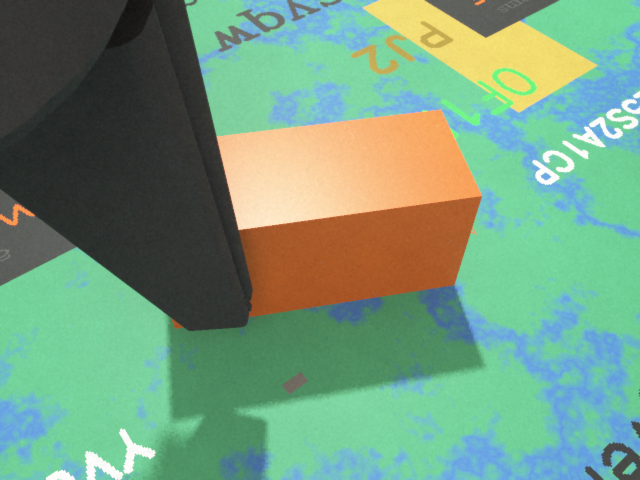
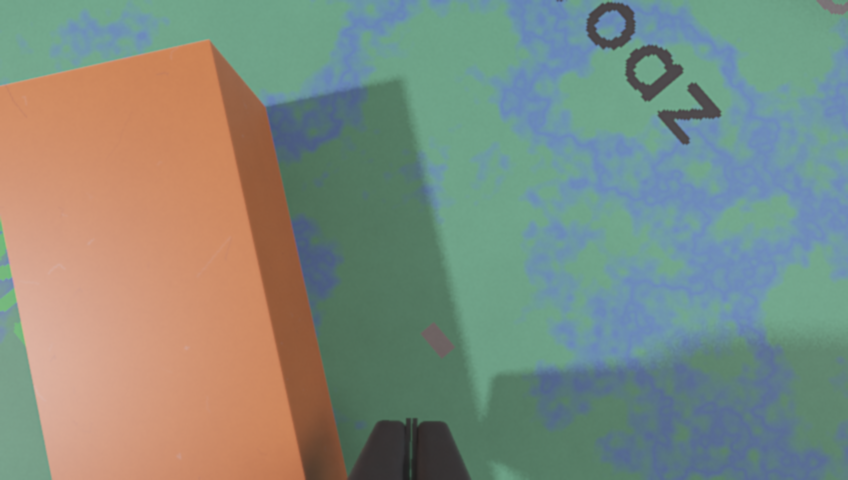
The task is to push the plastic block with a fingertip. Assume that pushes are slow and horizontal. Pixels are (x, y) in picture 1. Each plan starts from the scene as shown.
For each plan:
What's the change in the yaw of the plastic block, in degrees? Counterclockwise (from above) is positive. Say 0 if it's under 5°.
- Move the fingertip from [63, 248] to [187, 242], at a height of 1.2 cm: 0
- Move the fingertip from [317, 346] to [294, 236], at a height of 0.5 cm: -26
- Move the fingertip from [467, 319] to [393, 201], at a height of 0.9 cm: 44
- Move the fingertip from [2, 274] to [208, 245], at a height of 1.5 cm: 0
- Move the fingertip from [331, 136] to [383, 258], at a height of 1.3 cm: -24
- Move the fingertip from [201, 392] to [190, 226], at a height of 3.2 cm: -18
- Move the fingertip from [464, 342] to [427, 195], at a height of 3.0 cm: 23
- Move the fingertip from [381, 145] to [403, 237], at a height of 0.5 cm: -26
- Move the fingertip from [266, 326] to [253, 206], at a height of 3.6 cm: -21
